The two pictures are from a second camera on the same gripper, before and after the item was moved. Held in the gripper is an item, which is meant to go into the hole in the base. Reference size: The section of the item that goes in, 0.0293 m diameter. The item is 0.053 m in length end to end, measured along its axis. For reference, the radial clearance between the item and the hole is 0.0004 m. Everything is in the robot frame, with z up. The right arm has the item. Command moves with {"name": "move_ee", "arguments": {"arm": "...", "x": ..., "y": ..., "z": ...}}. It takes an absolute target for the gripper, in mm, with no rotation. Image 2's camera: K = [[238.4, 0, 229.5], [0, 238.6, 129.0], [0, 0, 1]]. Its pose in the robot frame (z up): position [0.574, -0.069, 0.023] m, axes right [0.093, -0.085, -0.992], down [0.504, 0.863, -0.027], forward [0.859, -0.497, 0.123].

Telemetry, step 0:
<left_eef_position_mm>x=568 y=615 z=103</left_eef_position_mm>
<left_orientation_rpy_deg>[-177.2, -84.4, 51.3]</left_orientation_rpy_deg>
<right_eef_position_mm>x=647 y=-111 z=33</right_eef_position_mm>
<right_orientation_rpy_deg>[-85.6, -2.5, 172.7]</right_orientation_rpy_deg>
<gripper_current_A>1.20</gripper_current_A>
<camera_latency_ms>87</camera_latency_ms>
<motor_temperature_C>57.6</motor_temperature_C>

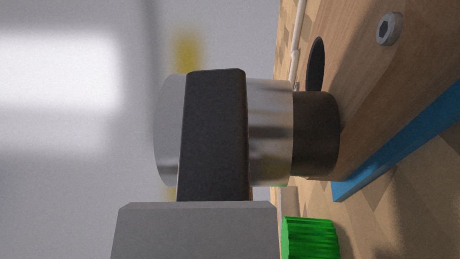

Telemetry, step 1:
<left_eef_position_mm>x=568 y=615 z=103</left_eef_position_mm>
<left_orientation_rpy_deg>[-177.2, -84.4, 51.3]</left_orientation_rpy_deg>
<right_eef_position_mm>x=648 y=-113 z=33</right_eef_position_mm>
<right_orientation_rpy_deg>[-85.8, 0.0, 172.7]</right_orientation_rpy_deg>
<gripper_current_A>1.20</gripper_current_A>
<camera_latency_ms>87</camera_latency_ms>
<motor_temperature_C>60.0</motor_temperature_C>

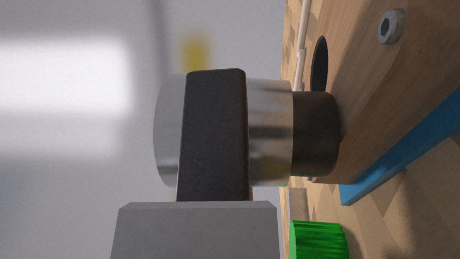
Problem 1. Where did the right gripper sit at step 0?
x=647 y=-111 z=33
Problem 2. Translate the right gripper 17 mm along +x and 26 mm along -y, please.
{"name": "move_ee", "arguments": {"arm": "right", "x": 665, "y": -139, "z": 33}}
